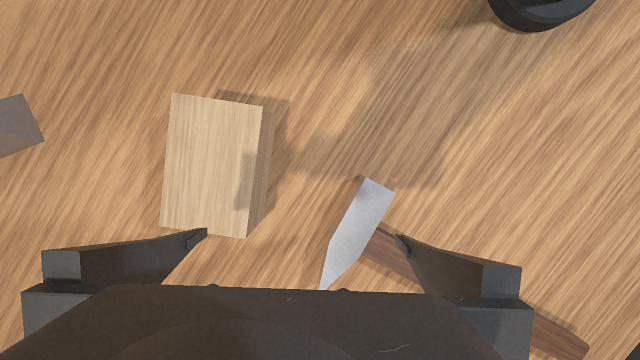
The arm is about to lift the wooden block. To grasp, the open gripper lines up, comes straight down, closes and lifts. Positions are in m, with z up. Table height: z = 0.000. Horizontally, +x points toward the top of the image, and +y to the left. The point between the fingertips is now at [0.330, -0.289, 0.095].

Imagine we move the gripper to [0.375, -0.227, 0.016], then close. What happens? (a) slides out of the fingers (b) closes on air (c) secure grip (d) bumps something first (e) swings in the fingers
c
